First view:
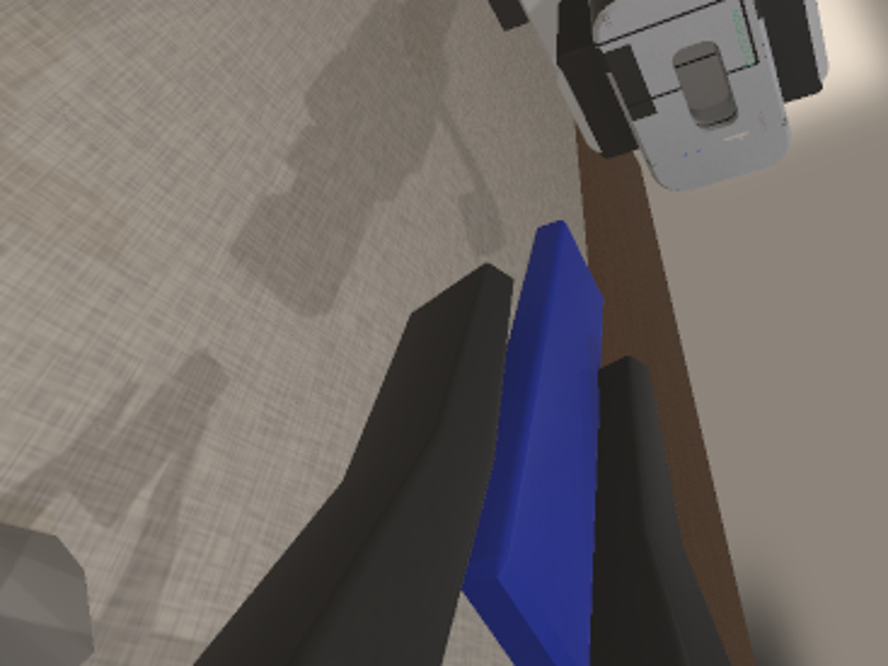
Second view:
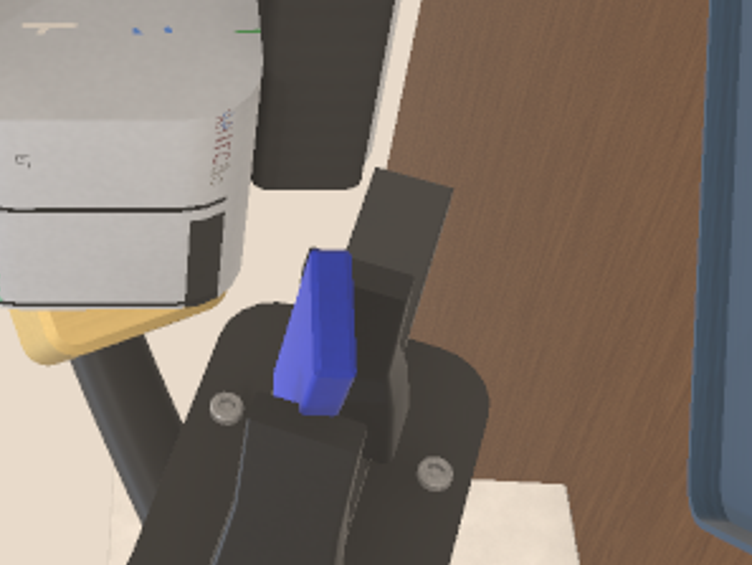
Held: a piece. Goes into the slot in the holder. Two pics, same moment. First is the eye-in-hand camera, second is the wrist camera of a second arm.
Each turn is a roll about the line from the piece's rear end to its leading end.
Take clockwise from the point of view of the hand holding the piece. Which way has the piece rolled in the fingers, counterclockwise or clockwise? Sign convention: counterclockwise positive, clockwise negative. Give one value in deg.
-19.8
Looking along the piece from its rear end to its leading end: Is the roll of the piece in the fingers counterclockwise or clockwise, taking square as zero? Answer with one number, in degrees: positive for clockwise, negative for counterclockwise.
+19.8
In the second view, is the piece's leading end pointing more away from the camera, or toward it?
Toward
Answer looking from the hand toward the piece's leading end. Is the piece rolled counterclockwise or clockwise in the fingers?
Clockwise
